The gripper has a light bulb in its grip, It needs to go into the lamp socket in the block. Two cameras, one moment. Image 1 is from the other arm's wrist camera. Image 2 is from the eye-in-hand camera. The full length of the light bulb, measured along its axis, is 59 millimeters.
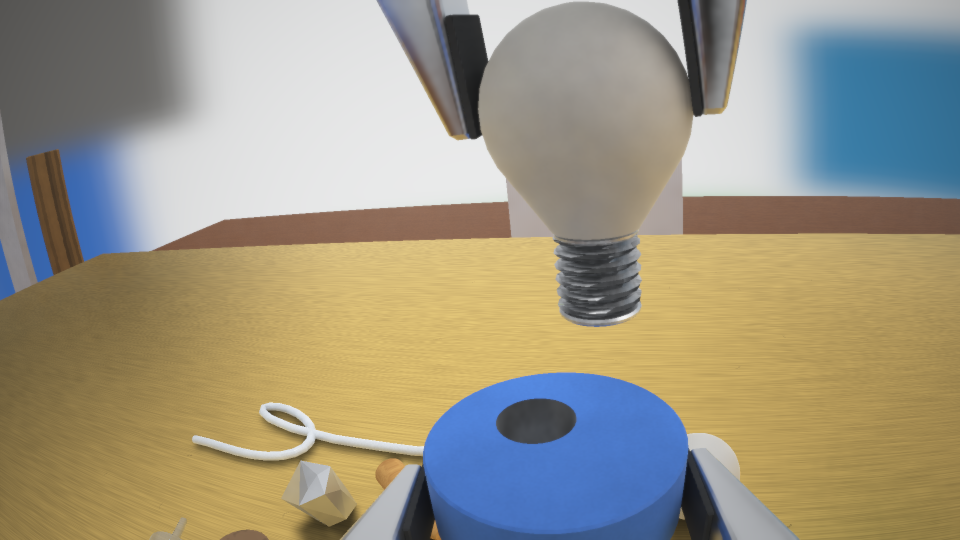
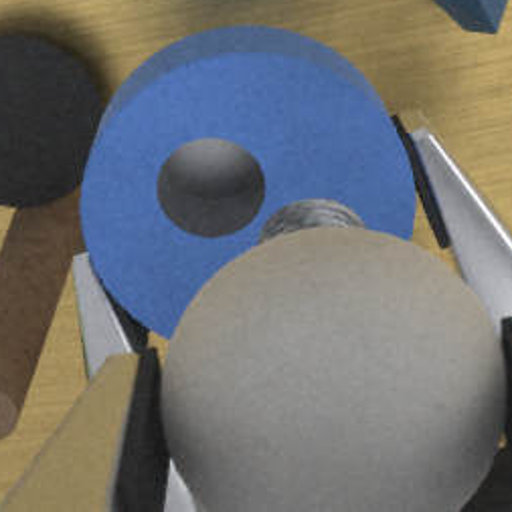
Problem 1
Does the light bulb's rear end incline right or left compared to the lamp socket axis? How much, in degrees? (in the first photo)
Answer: left, 1.0°
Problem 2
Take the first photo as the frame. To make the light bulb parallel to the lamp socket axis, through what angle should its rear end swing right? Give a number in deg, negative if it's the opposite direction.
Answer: +1.0
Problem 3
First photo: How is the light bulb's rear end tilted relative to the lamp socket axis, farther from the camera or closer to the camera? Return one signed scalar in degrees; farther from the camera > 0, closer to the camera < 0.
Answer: +0.3
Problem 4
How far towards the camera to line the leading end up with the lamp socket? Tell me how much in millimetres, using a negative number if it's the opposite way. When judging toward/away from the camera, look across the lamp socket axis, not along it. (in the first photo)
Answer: -3.3
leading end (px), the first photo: [600, 310]
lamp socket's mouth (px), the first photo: [536, 419]
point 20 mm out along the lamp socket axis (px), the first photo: [530, 341]
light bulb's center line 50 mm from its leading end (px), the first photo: [579, 50]
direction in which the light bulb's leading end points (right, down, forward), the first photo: [0.12, 0.95, 0.30]
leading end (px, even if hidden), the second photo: [313, 248]
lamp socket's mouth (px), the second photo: [211, 188]
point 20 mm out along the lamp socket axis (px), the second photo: [210, 238]
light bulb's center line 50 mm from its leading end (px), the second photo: [341, 449]
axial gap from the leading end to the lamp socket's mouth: 27.7 mm
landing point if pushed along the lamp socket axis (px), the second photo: [299, 177]
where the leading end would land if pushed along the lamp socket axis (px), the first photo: [601, 425]
